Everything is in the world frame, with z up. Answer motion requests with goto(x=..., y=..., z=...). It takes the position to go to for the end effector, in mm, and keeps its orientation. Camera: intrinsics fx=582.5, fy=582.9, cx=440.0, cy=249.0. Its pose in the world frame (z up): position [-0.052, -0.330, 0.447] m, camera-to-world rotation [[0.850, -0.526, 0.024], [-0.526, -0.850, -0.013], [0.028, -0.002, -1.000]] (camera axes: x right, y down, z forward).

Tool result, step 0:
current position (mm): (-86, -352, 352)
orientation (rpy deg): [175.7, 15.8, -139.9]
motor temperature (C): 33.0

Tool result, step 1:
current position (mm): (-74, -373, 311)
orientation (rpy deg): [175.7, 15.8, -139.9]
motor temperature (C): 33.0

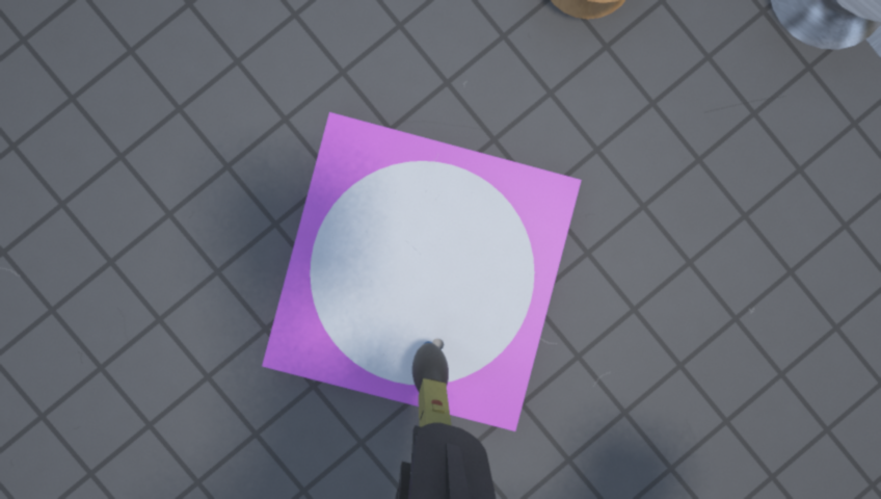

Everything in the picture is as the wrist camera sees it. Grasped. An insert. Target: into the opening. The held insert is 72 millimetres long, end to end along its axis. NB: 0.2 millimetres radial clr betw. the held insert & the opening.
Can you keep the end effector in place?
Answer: goto(x=-74, y=-373, z=311)
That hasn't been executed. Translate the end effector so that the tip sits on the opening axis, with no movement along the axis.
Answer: goto(x=-71, y=-375, z=311)
